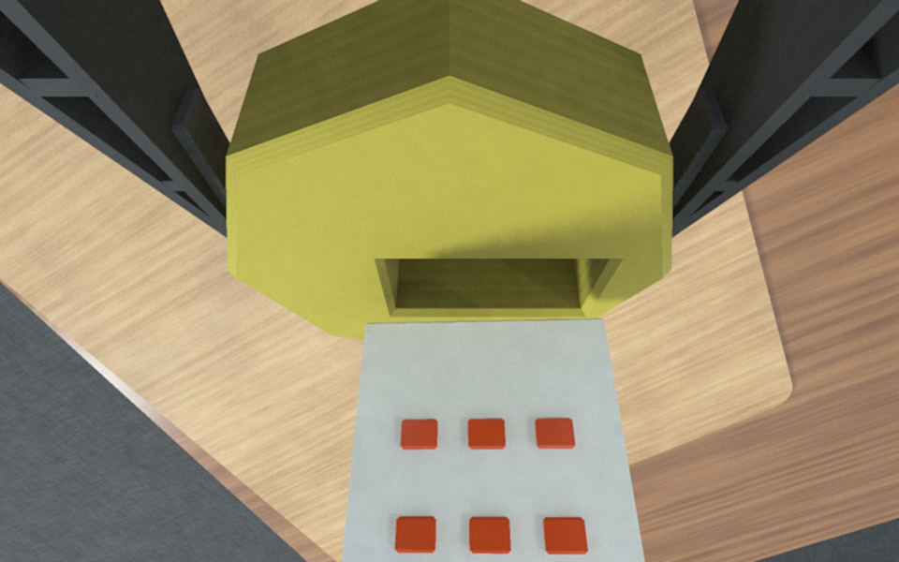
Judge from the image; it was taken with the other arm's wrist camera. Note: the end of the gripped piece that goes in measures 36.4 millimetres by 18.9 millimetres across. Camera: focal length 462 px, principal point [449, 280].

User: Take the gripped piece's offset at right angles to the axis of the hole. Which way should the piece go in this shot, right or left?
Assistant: It should go right.
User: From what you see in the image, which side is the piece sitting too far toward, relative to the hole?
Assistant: The left
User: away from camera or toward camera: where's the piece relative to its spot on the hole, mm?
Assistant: toward camera, 1.4 mm
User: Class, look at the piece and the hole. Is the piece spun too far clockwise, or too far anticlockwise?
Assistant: anticlockwise
